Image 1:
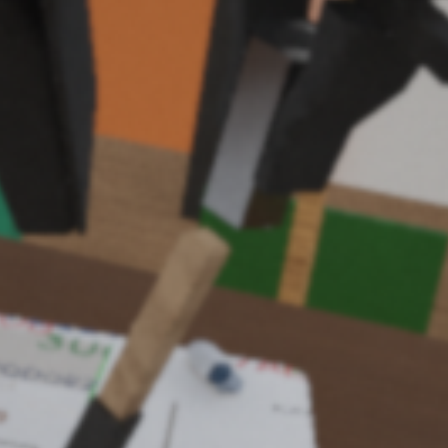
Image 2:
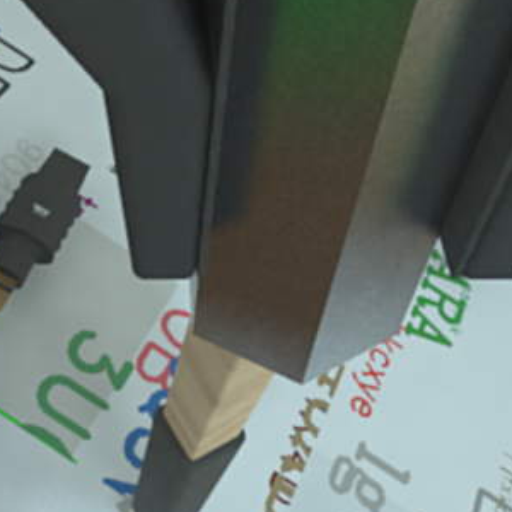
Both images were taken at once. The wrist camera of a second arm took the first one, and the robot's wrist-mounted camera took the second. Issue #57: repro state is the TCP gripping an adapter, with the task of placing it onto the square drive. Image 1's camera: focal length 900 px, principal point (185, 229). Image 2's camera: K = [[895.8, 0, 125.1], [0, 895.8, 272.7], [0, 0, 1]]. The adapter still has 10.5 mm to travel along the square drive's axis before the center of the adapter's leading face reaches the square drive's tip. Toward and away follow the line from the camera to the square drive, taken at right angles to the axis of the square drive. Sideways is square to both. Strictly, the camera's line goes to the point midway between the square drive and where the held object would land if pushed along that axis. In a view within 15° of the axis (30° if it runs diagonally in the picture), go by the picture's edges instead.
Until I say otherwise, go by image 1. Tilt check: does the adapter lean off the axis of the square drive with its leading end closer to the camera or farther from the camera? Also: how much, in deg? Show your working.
If it were straight, the adapter would be seen about 67° from end-on
It's seen about 57° from end-on
Its back end leans 67 - 57 = 10° closer to the camera, so its leading end points farther from the camera
=> Farther, 10°

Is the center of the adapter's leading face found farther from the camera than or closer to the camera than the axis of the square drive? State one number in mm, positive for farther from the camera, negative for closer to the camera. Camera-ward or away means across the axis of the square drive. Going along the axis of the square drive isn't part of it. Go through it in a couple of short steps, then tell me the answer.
Image 1: leading end at (244, 204), square drive at (208, 237)
Image 2: leading end at (287, 289), square drive at (260, 285)
Let g be the gap along the axis, d the offset away from image 1's camera, and s the offset to the right in image 1
s ≈ 3.7 mm
In image 1 it looks 10.9 mm out along the axis: 0.9 g + 0.44 d = 10.9
In image 2 it looks 2.5 mm across the axis (right is positive): 0.98 d - 0.21 s = 2.5
Solving: g = 10.5 mm, d = 3.3 mm
=> 3.3

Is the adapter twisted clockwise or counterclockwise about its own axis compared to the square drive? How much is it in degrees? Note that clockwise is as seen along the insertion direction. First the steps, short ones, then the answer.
Across its leading end, its midline runs from (205, 205) to (282, 204)
Matched to the square drive, that would run from (217, 218) to (270, 192)
So it's rolled about 29° clockwise
=> Clockwise, 29°
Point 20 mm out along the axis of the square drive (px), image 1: (246, 168)
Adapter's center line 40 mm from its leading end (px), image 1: (294, 52)
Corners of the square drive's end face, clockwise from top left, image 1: (187, 230), (206, 225), (229, 244), (211, 250)
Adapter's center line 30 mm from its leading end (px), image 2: (349, 27)
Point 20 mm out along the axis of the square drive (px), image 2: (299, 193)
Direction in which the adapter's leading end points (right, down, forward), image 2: [0.00, 0.62, 0.79]
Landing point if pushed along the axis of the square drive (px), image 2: (267, 329)
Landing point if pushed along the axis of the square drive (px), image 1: (225, 239)

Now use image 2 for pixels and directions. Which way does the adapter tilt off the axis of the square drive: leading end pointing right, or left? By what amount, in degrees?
Right, 8°

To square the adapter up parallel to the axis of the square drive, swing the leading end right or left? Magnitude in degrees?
Left, 8°

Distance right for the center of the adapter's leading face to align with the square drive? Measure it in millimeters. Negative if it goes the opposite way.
-2.7
